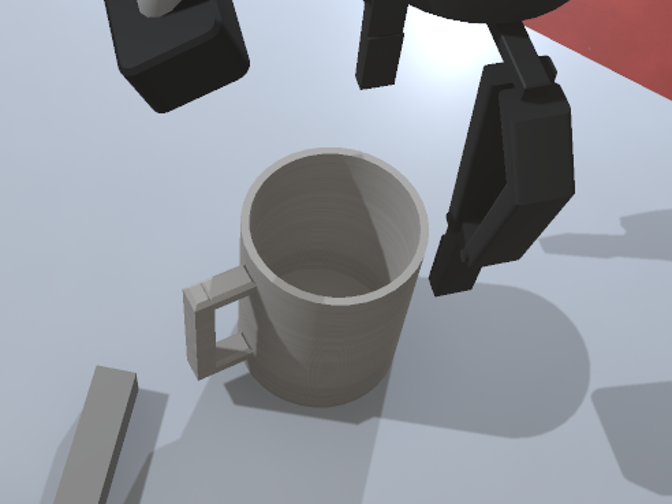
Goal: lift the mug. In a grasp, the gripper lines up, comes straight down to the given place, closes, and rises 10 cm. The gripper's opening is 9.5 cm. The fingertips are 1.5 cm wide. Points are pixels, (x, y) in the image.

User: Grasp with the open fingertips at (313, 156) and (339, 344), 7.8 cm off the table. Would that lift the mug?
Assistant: Yes.
